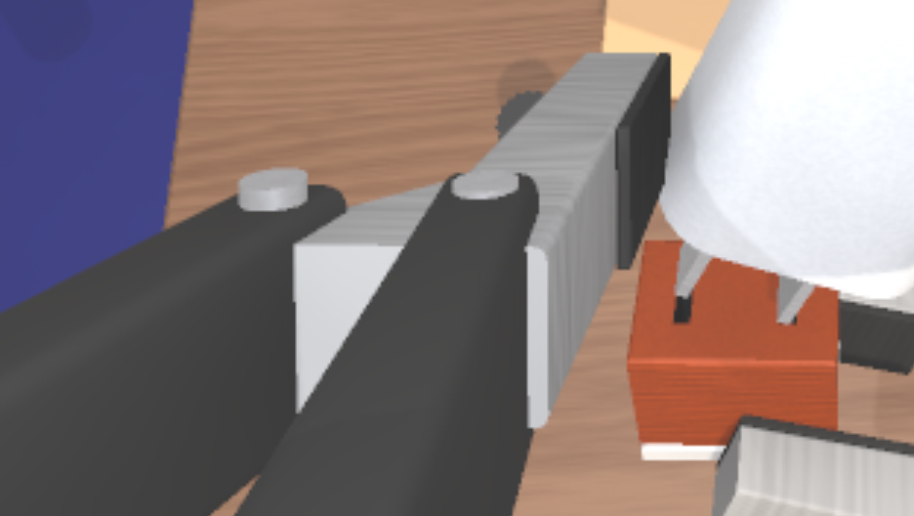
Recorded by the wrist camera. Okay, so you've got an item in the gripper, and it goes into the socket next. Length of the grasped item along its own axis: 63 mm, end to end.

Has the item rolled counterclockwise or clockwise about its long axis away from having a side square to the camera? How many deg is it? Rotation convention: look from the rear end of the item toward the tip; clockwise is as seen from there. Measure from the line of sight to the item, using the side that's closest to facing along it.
24° counterclockwise

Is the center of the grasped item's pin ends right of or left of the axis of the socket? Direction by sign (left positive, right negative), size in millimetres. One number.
0

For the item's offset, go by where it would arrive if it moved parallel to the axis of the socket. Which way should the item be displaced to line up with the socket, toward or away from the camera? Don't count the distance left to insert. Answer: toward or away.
away

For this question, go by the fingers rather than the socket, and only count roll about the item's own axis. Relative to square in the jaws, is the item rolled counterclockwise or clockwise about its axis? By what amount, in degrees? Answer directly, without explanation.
0°

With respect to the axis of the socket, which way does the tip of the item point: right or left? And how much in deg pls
23° left

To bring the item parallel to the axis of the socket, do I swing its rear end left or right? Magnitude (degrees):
23° left
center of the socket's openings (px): x=736, y=298
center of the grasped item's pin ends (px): x=733, y=288
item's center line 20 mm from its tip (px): x=797, y=187
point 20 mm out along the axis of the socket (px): x=728, y=194
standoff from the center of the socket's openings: 5 mm
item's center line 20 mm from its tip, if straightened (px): x=724, y=180
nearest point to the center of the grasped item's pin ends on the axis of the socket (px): x=734, y=275
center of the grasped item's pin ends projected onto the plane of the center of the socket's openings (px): x=735, y=310
